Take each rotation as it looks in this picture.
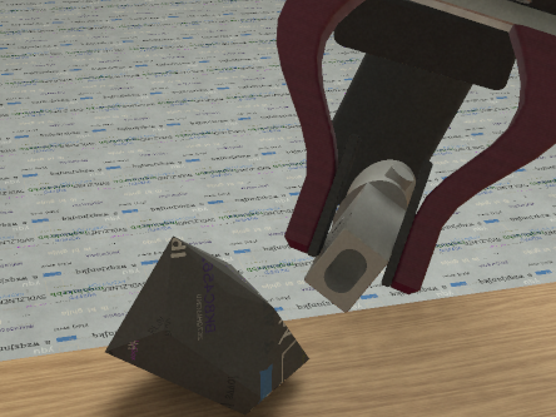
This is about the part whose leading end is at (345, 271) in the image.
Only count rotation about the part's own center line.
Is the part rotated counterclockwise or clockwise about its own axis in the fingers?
Clockwise
